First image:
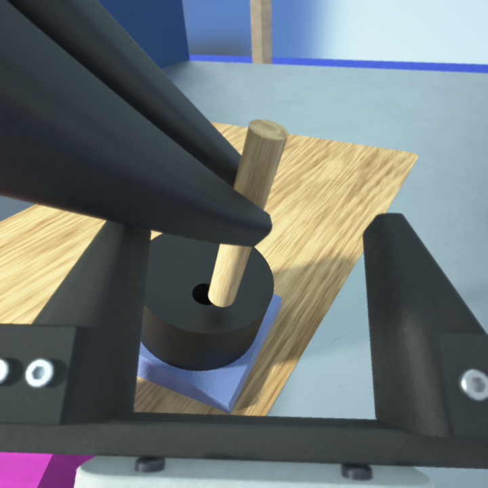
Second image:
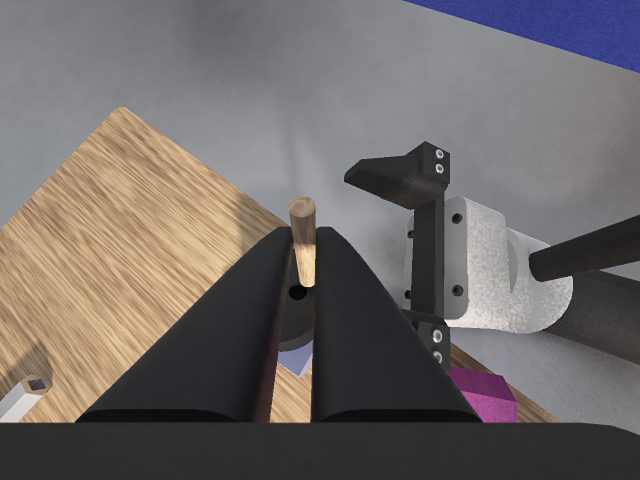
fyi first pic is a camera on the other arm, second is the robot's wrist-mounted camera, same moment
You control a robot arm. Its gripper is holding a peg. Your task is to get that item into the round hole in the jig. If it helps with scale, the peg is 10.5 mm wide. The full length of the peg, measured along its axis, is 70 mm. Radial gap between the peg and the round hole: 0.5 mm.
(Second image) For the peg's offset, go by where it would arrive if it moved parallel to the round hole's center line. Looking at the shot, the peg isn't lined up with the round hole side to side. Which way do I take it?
Left
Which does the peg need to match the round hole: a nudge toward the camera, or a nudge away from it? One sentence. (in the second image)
It needs a nudge toward the camera.
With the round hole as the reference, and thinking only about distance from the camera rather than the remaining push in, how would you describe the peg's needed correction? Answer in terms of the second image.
Closer to the camera
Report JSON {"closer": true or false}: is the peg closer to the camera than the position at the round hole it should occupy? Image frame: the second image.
{"closer": false}
